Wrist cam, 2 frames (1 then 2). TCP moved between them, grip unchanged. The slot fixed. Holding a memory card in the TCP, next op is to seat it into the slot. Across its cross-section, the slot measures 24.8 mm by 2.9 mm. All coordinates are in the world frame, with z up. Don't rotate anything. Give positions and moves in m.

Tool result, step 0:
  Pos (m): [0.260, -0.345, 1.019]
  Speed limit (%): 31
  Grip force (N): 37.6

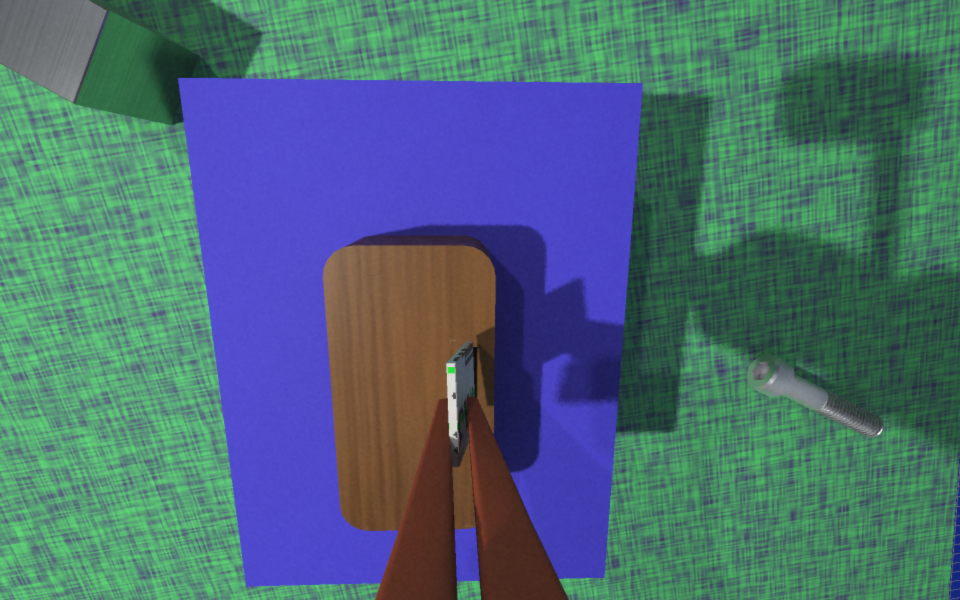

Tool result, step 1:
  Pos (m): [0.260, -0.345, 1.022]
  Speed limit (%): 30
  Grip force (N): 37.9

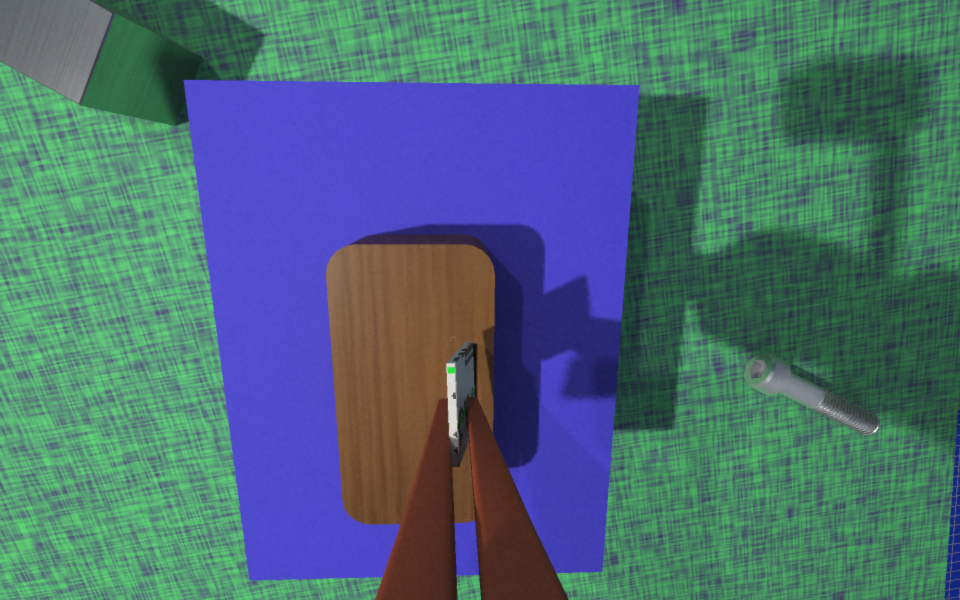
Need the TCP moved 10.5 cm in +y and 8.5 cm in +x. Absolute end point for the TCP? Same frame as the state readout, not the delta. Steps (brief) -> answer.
Now at [0.260, -0.345, 1.022]
Move by [0.085, 0.105, 0.000]
x: 0.260 + 0.085 = 0.345
y: -0.345 + 0.105 = -0.240
z: 1.022 + 0.000 = 1.022
So: [0.345, -0.240, 1.022]

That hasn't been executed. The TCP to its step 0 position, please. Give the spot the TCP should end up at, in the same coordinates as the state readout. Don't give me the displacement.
[0.260, -0.345, 1.019]
